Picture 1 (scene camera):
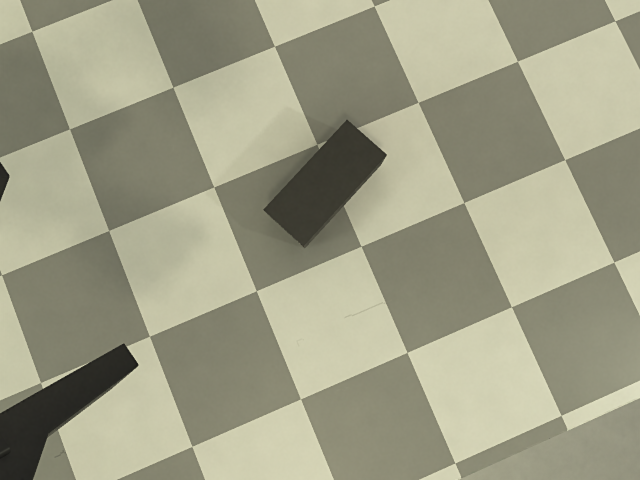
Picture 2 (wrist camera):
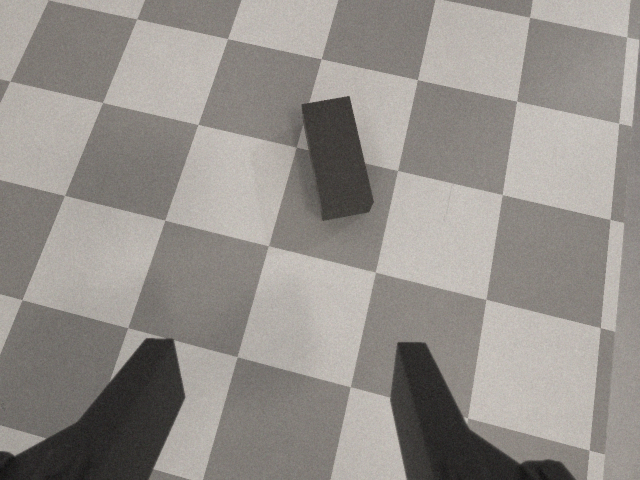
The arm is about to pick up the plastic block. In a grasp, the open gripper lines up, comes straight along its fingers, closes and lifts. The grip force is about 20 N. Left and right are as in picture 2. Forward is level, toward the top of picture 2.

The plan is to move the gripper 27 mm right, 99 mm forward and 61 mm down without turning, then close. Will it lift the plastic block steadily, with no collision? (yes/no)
yes
